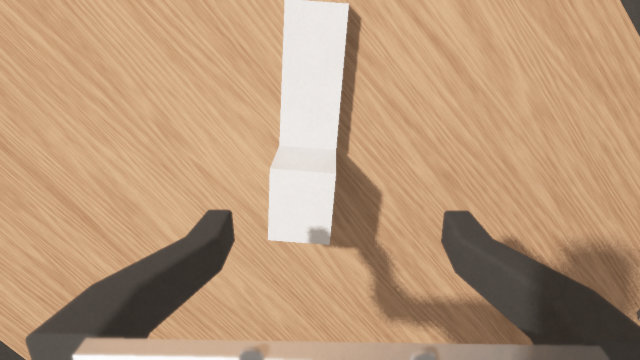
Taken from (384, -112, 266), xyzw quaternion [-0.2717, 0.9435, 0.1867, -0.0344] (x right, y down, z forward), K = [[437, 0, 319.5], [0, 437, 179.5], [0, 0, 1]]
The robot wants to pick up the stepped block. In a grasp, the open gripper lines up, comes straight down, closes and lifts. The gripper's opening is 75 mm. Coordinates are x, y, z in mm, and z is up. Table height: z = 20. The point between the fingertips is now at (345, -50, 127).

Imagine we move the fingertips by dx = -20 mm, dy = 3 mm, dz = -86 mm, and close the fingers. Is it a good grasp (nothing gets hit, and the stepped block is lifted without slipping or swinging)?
No

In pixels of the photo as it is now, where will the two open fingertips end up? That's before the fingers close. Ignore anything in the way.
(296, 175) and (432, 175)
